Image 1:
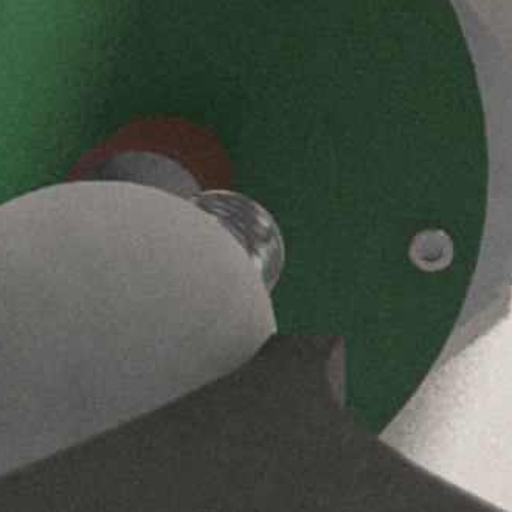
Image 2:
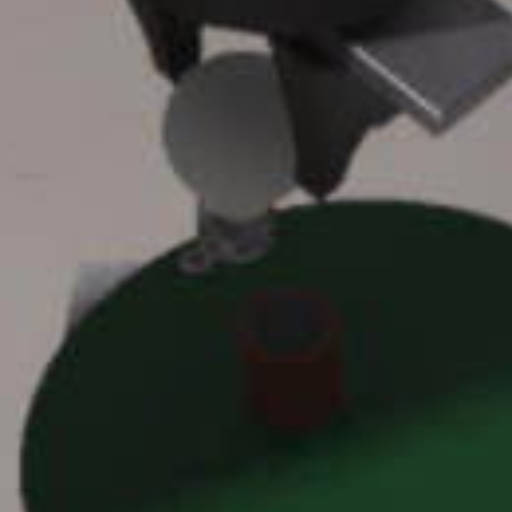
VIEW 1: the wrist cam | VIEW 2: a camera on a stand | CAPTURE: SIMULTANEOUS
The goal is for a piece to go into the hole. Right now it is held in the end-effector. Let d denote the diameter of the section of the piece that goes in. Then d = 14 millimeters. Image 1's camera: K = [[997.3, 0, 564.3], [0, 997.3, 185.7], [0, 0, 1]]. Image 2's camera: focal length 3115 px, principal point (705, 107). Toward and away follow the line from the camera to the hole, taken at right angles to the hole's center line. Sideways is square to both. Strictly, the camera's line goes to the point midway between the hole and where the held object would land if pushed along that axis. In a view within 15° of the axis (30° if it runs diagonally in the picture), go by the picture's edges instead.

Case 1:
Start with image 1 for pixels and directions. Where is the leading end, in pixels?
(224, 248)
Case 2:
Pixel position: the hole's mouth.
(139, 212)
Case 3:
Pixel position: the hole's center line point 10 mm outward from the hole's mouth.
(122, 234)
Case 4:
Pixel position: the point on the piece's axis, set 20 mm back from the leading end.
(152, 307)
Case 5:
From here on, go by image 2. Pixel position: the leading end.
(234, 233)
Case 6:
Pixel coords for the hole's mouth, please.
(286, 324)
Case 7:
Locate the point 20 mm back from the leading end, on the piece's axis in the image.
(239, 166)
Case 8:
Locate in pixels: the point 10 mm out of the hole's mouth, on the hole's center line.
(282, 286)
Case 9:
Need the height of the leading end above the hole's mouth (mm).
16
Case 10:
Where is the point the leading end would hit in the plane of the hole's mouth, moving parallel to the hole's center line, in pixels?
(242, 292)
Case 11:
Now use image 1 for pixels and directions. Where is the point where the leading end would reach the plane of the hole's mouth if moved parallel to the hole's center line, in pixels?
(238, 214)
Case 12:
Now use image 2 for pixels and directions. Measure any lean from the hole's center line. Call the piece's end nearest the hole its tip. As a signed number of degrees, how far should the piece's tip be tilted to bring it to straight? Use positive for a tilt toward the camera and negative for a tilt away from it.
+10°
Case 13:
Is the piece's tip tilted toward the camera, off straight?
No.
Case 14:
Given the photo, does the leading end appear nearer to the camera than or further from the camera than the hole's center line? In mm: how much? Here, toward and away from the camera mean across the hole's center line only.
9 mm further
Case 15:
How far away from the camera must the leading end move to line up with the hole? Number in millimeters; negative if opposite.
-9
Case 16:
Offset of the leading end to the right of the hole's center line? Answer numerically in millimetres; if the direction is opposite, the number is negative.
-7
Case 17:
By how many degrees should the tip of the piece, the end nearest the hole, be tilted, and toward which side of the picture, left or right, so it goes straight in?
7° to the right
